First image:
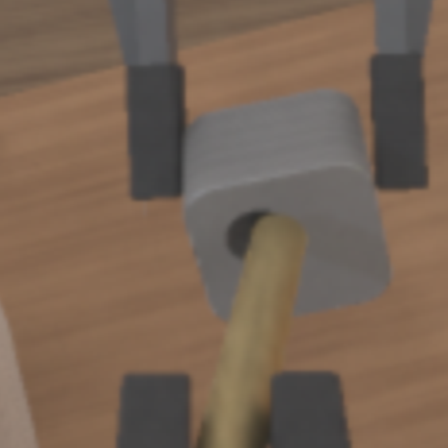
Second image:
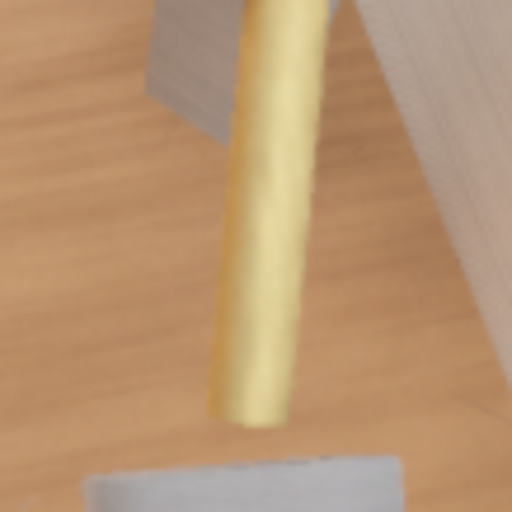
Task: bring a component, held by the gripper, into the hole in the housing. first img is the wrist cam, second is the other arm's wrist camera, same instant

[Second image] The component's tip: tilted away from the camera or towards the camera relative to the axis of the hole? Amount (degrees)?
Away, 10 degrees

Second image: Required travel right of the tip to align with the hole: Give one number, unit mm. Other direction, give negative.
3

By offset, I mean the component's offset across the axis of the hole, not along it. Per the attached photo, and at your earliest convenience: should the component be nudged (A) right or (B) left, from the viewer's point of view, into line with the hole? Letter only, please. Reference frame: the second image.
A

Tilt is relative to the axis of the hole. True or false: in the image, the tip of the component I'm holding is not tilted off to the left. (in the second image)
False

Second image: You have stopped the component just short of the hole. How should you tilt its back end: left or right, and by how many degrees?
Left, 10°

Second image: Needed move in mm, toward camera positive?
-3 mm

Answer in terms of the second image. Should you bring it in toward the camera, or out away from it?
Out away from it
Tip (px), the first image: (279, 237)
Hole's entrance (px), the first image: (259, 237)
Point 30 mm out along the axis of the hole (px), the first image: (271, 380)
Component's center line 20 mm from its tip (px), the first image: (262, 311)
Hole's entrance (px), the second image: (281, 462)
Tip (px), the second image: (247, 417)
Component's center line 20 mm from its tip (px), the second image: (267, 207)
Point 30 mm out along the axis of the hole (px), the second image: (256, 157)
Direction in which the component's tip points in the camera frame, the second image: [-0.09, 0.99, 0.05]
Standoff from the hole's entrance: 5 mm
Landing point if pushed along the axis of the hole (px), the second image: (251, 465)
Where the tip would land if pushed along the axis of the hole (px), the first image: (277, 218)
